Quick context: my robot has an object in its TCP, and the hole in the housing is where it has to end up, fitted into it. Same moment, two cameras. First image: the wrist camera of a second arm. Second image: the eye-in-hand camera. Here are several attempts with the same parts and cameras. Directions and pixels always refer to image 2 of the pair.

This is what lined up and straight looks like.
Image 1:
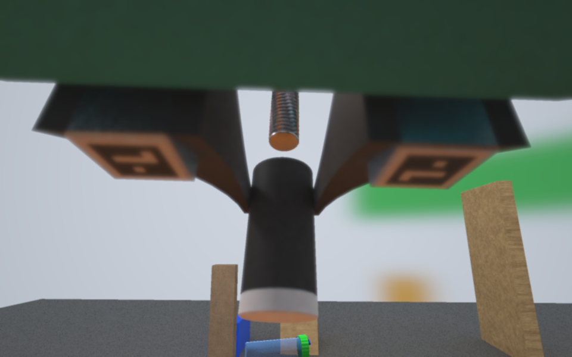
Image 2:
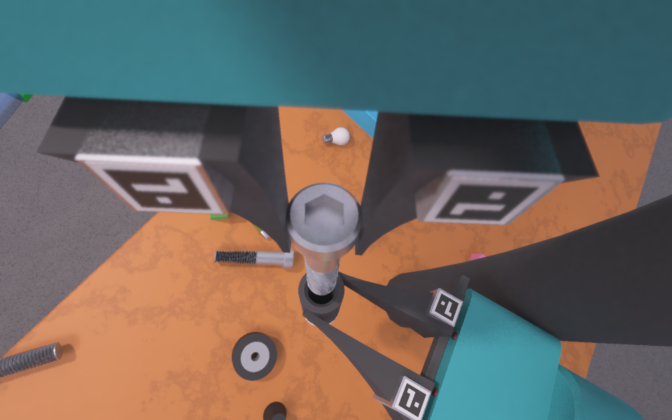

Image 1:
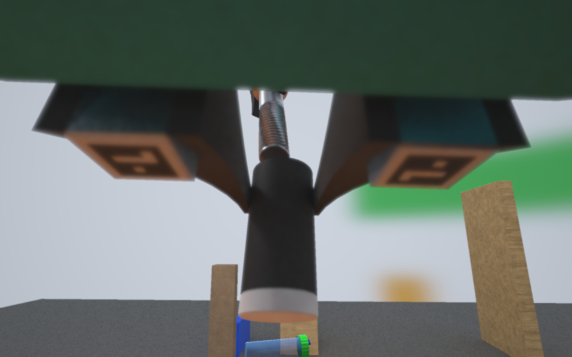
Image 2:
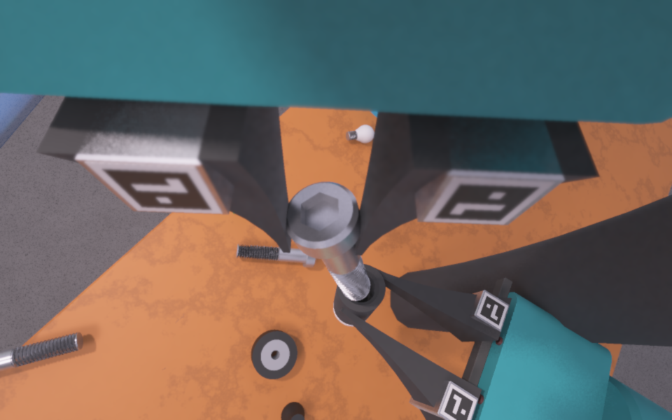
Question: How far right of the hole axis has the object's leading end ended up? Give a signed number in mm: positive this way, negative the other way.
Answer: -4.3
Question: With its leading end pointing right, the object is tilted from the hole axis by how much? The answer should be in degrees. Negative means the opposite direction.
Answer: +14
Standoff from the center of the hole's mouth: 11.6 mm

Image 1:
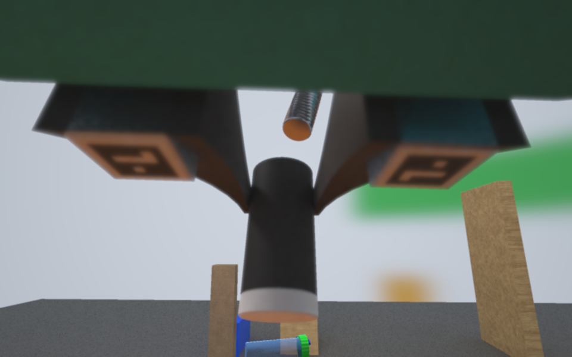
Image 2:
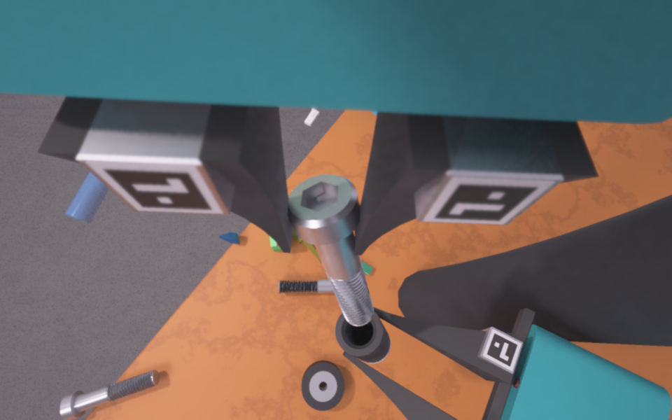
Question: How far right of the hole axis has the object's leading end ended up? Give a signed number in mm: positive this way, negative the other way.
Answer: +4.7
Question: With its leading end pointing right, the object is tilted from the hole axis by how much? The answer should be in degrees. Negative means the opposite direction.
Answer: -1
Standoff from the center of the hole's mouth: 26.8 mm
